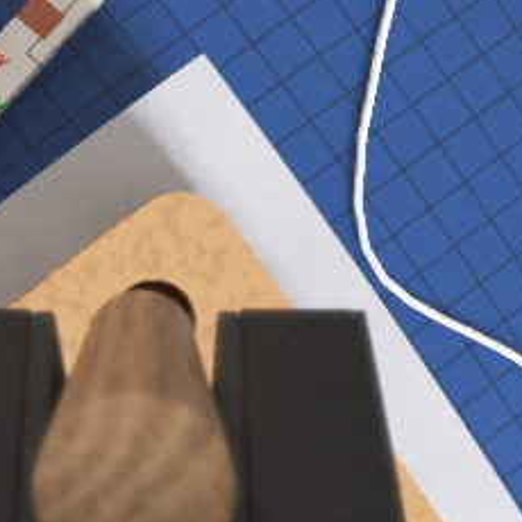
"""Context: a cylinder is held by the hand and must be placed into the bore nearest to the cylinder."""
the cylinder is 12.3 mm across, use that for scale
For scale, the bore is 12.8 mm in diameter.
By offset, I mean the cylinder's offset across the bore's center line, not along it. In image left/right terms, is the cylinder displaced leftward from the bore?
Yes
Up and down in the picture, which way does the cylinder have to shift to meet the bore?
Down
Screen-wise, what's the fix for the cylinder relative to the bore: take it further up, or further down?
Take it further down on the screen.
